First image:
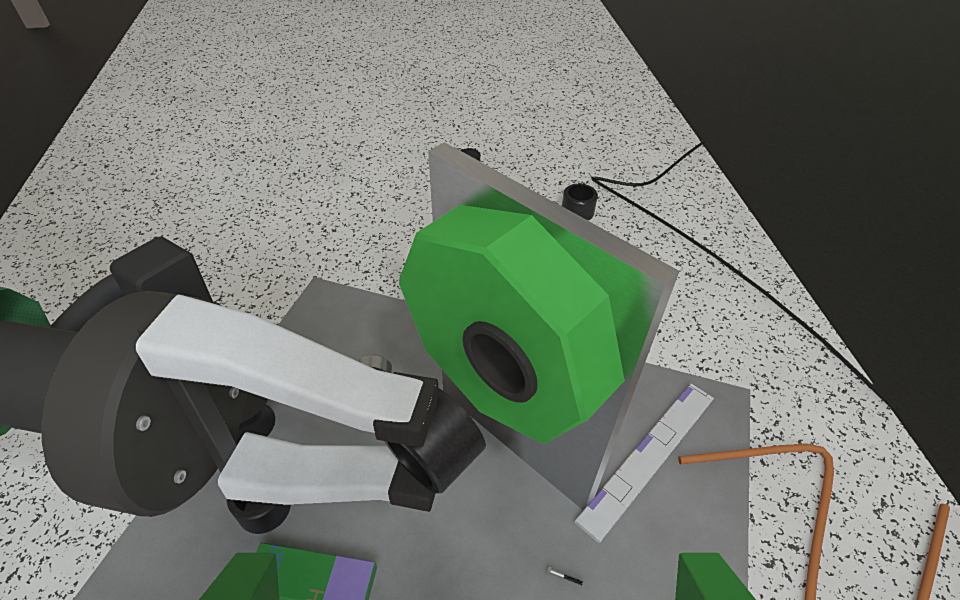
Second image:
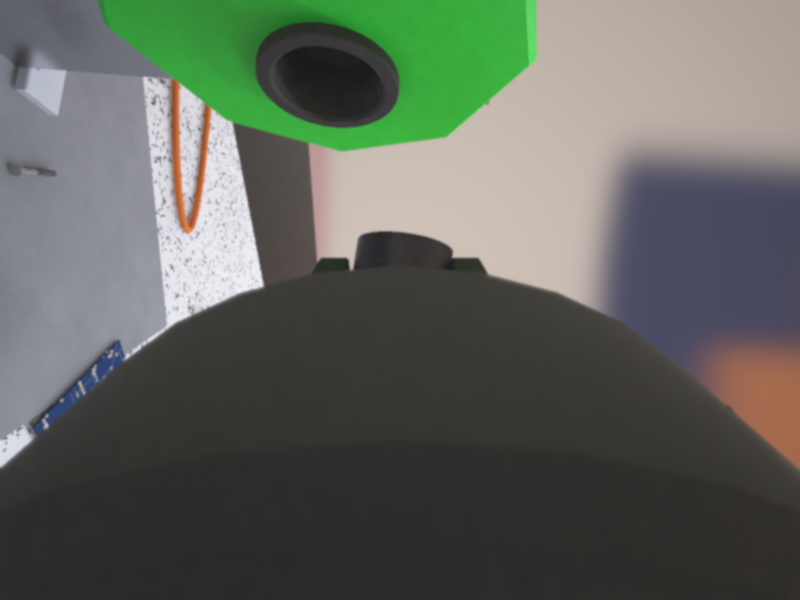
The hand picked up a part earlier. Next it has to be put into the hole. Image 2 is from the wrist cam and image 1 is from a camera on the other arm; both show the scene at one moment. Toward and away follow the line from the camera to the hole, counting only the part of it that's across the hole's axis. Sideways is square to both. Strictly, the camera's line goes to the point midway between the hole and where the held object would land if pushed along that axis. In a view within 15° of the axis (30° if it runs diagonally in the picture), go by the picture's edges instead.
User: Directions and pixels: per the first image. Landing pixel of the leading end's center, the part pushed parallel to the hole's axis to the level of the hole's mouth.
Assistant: (529, 349)

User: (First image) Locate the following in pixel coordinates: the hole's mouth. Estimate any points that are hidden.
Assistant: (495, 365)

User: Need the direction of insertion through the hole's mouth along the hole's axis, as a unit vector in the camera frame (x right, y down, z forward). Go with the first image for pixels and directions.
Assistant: [0.69, -0.53, 0.49]

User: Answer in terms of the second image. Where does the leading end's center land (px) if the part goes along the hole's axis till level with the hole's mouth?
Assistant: (410, 127)

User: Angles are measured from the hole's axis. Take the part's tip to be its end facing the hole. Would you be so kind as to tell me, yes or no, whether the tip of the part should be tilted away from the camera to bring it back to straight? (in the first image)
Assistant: Yes

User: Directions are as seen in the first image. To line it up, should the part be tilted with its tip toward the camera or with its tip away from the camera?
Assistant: Tilt it 5° with its tip away from the camera.

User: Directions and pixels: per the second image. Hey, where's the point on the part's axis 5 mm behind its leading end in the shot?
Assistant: (403, 261)

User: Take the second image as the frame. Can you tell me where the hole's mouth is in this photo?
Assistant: (329, 89)

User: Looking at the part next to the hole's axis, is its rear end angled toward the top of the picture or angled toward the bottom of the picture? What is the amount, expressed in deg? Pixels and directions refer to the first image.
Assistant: Down, 2°

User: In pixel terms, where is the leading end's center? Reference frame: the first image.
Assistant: (453, 417)

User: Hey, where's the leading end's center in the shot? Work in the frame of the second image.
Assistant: (405, 247)

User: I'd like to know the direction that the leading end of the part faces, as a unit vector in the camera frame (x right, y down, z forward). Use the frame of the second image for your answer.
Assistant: [0.14, -0.98, 0.15]

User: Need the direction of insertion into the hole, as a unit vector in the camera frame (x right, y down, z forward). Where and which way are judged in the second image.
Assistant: [0.05, -0.99, 0.15]

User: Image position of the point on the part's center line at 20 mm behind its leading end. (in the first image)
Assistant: (413, 455)

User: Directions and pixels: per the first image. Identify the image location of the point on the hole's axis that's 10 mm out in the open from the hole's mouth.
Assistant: (480, 378)

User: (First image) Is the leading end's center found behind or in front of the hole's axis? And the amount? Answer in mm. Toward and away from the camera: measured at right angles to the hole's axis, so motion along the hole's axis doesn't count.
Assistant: In front, 31 mm

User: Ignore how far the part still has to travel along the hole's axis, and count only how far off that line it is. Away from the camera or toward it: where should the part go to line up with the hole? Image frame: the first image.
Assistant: Away from it
